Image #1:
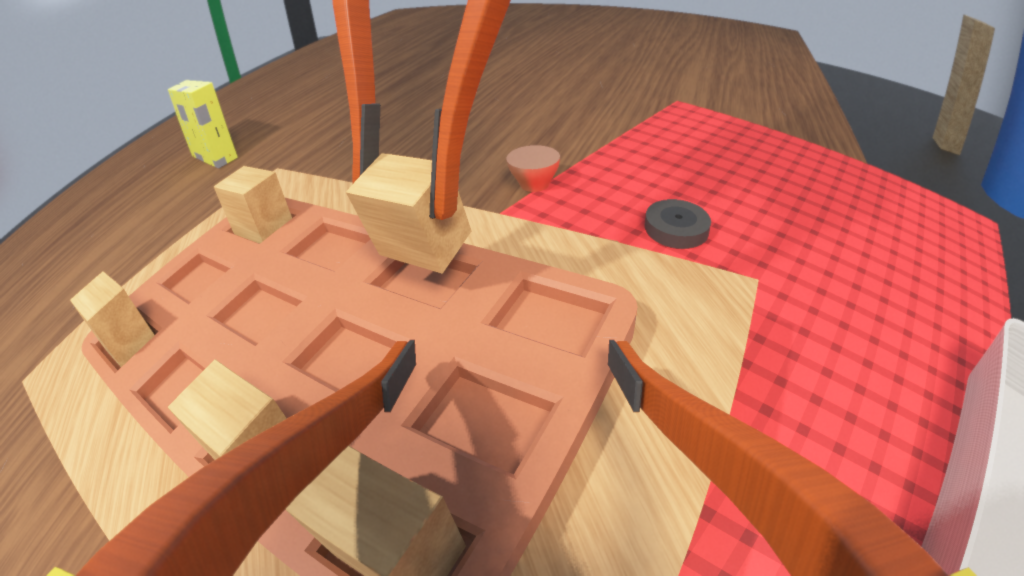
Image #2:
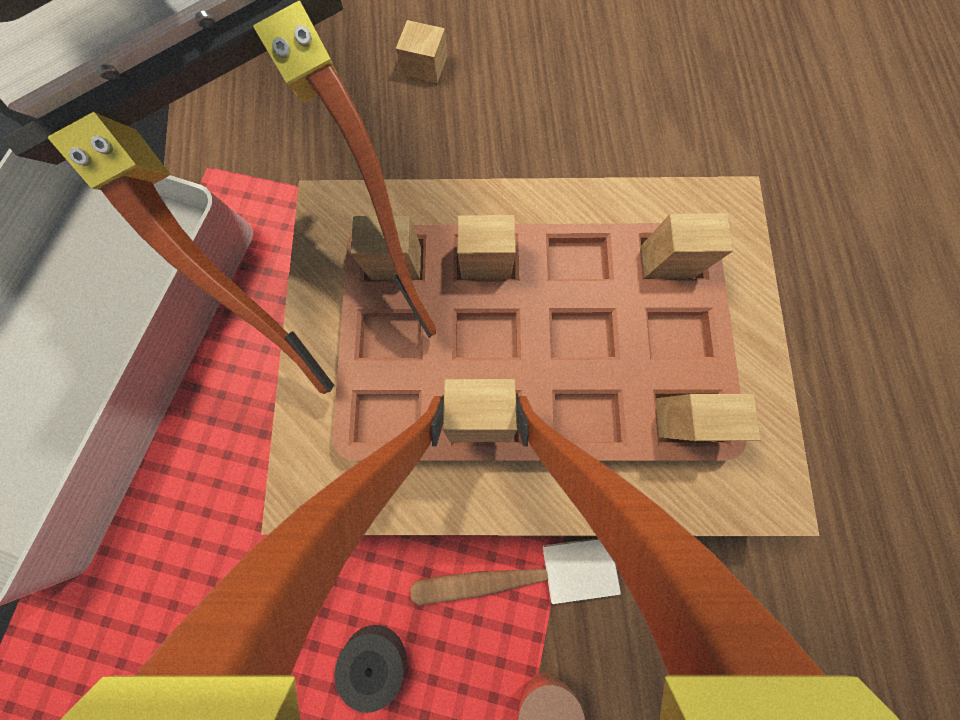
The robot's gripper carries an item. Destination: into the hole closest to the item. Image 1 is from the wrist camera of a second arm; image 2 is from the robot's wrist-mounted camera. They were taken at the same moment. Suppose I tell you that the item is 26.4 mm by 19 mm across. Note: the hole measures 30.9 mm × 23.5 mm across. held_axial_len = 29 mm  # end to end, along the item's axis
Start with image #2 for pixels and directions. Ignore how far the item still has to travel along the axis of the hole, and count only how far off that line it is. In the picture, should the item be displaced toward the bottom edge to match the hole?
No

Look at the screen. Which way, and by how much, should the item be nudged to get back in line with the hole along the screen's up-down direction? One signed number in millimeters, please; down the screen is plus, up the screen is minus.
-1 mm

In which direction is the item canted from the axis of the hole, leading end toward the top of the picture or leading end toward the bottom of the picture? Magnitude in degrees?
down, 12°

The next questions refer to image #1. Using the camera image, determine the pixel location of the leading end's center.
(425, 243)

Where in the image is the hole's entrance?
(422, 271)

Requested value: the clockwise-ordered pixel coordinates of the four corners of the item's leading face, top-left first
(409, 217), (472, 231), (442, 274), (379, 255)

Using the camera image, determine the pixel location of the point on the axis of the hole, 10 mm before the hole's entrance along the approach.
(416, 248)

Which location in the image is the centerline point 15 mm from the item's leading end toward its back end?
(410, 211)

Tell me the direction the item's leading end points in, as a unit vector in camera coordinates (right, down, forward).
[0.18, 0.61, 0.77]

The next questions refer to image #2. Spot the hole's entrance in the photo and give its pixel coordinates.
(486, 417)

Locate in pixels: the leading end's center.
(479, 420)

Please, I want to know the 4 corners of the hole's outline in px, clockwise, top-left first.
(455, 393), (518, 393), (519, 442), (454, 442)

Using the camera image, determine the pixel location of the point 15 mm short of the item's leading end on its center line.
(479, 412)

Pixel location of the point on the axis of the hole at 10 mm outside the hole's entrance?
(487, 417)

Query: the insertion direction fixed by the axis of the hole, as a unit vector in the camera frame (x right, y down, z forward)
[0.01, 0.18, 0.98]

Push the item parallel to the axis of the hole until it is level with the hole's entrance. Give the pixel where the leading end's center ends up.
(480, 420)

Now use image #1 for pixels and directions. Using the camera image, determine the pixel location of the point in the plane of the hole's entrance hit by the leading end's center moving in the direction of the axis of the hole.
(431, 271)

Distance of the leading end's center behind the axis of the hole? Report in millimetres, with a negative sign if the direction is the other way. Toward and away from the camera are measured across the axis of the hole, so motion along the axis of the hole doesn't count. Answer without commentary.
-1

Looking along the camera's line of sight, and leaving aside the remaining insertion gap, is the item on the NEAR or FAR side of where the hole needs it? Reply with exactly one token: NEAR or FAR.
NEAR
